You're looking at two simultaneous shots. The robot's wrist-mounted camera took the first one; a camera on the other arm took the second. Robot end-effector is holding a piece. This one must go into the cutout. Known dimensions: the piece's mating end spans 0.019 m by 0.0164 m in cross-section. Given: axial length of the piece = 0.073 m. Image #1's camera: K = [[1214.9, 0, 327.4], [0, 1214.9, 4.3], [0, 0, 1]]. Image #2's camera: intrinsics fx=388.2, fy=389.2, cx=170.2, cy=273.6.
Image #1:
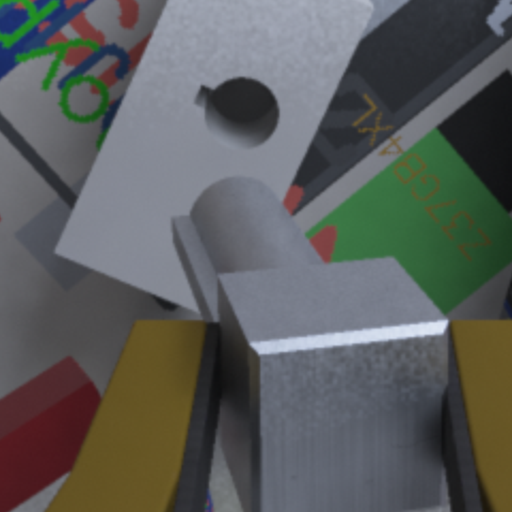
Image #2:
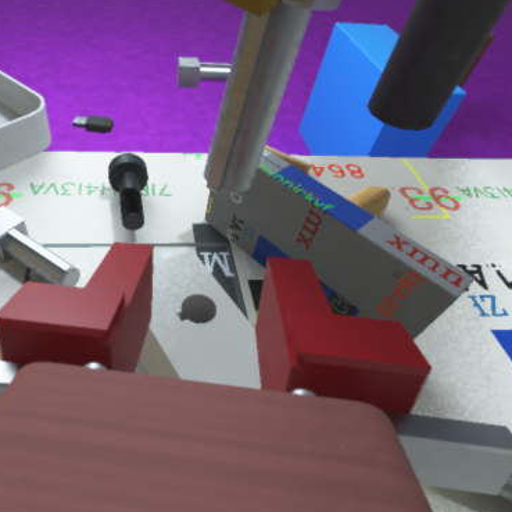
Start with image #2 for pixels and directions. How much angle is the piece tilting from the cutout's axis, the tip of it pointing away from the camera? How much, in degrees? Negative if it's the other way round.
-11
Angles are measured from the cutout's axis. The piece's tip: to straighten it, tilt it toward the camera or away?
Away, by 11°.
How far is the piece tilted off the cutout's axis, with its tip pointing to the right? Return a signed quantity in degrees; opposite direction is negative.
-4
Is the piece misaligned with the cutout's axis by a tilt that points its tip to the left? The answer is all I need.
yes
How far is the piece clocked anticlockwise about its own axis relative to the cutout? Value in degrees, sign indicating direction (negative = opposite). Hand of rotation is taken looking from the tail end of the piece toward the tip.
+25
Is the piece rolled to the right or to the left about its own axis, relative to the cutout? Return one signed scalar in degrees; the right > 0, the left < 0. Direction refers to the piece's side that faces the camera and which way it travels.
+25
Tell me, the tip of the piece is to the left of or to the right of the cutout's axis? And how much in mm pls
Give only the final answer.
0.0 mm
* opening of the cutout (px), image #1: [242, 113]
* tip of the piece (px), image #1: [235, 221]
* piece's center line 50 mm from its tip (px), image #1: [304, 346]
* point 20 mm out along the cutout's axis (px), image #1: [240, 136]
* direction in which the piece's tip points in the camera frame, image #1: [-0.25, -0.15, 0.96]
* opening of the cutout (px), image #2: [199, 308]
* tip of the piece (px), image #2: [226, 181]
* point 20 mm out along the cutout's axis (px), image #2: [204, 282]
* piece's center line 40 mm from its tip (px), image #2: [267, 46]
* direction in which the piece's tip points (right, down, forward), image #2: [-0.18, 0.75, 0.64]
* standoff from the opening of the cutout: 74.0 mm
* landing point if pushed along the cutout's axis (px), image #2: [198, 308]
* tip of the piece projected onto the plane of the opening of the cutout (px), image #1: [241, 113]
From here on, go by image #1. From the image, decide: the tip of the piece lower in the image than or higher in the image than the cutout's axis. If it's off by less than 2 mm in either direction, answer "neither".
neither
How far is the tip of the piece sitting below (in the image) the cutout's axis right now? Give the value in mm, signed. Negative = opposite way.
0.0
